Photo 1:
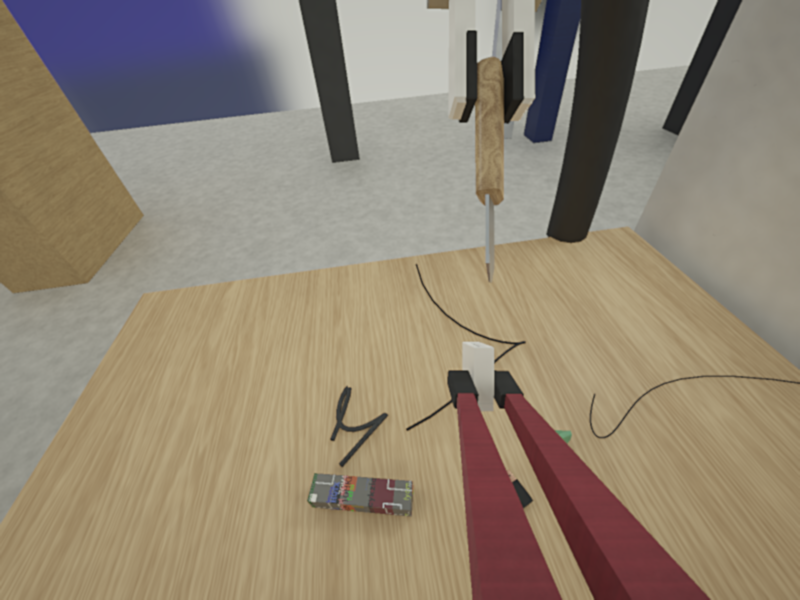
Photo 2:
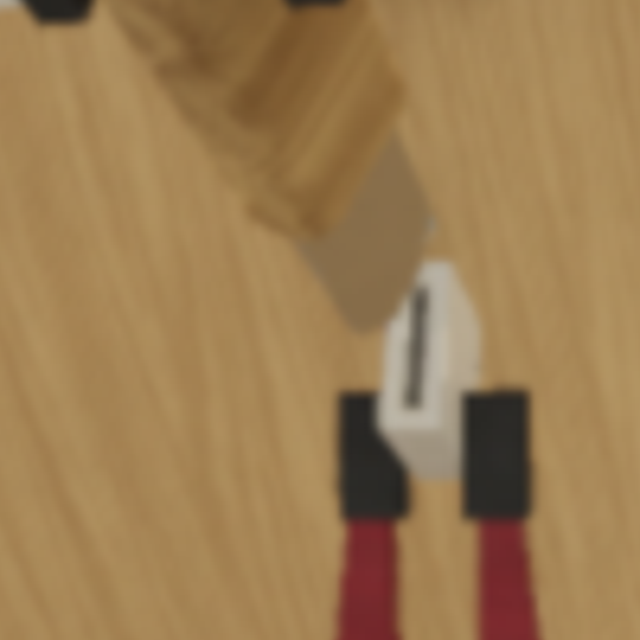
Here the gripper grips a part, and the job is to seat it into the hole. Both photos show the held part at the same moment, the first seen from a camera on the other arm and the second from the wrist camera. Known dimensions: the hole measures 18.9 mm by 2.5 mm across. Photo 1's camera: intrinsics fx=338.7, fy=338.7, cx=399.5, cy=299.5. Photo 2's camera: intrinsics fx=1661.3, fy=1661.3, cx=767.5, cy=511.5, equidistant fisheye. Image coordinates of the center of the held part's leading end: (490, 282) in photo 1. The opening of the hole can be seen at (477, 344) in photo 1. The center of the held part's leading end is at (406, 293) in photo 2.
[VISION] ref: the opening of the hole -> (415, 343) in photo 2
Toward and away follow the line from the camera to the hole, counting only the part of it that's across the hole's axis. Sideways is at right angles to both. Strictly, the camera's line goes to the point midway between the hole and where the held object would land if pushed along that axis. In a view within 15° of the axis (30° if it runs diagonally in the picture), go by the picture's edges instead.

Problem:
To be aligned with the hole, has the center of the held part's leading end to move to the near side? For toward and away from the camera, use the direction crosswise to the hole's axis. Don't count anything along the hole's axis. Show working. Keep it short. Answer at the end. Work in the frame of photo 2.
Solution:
Photo 2: tip at (406, 293), hole at (415, 343)
Photo 1: tip at (490, 282), hole at (477, 344)
Let g be the gap along the axis, d the offset away from photo 2's camera, and s the offset to the right in photo 2
s ≈ 2.2 mm
In photo 2 it looks 5.9 mm out along the axis: 0.4 g + 0.92 d - 0.01 s = 5.9
In photo 1 it looks 28.9 mm out along the axis: 1.0 g + 0.06 d + 0.06 s = 28.9
Solving: g = 29.1 mm, d = -6.2 mm
Final answer: no
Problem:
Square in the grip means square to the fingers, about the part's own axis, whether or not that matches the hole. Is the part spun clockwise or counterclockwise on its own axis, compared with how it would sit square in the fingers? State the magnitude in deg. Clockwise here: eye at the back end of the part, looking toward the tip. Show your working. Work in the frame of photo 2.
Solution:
Across its tip, its midline runs from (394, 316) to (418, 272)
Square in the fingers, that would run from (404, 317) to (408, 270)
So it's rolled about 24° clockwise
Final answer: clockwise, 24°
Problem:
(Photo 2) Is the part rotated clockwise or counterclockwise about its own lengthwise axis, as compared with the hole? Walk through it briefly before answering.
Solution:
Across its tip, its midline runs from (394, 316) to (418, 272)
Matched to the hole, that would run from (404, 317) to (408, 270)
So it's rolled about 24° clockwise
Final answer: clockwise
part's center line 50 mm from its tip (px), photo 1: (490, 177)
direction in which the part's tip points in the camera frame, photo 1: [-0.01, 1.00, -0.04]
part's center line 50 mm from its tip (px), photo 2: (302, 105)
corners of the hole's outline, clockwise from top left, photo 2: (410, 281), (428, 281), (419, 406), (402, 406)
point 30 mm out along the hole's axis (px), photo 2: (368, 261)
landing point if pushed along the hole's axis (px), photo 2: (448, 370)
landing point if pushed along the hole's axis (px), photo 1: (490, 345)
